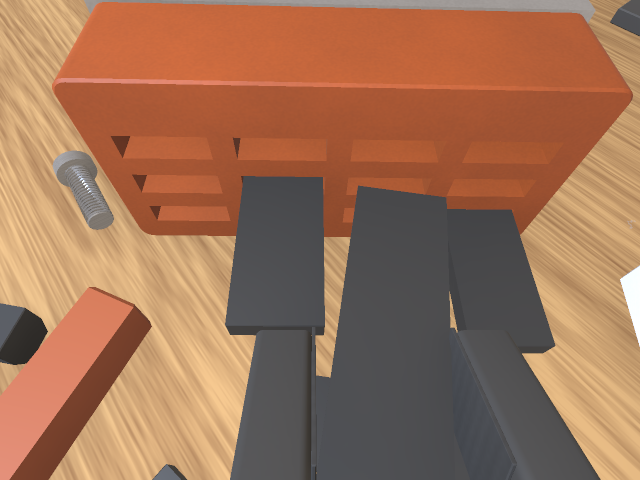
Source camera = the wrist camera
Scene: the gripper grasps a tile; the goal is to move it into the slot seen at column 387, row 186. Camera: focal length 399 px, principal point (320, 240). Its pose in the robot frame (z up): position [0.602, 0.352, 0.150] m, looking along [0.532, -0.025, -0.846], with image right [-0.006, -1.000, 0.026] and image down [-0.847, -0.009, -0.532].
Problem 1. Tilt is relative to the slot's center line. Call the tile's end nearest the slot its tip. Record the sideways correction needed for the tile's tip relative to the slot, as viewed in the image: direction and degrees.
Left, 8°
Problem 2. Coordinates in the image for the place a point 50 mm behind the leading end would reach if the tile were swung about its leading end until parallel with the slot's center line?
(430, 418)
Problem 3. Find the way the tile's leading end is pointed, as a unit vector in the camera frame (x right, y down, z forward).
[0.16, -0.80, 0.57]
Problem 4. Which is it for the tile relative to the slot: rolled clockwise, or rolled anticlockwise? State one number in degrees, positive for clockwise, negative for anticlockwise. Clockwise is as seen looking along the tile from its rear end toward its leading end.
0
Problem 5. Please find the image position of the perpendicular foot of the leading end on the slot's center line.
(391, 216)
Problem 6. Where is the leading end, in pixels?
(399, 199)
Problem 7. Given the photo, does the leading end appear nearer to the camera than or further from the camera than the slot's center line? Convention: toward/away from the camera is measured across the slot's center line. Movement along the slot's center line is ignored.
Nearer
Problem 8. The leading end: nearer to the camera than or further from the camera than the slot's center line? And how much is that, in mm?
Nearer, 6.9 mm
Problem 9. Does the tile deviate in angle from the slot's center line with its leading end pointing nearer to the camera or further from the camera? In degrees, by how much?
Further, 5 deg
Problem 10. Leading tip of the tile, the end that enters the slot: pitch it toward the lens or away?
Toward the lens
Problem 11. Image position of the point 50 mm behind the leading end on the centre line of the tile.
(386, 412)
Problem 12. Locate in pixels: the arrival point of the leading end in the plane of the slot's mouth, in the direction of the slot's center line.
(395, 168)
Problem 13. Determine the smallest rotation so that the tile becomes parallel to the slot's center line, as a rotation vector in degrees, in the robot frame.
[0, -3, 10]
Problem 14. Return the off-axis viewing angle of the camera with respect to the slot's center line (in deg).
51 deg
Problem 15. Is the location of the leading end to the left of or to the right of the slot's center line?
Right
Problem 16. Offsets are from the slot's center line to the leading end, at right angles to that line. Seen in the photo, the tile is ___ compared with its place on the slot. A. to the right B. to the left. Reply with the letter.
A
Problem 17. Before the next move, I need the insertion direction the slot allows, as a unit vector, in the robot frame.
[1.00, 0.00, 0.00]
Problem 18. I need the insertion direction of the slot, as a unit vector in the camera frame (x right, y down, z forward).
[-0.01, -0.85, 0.53]
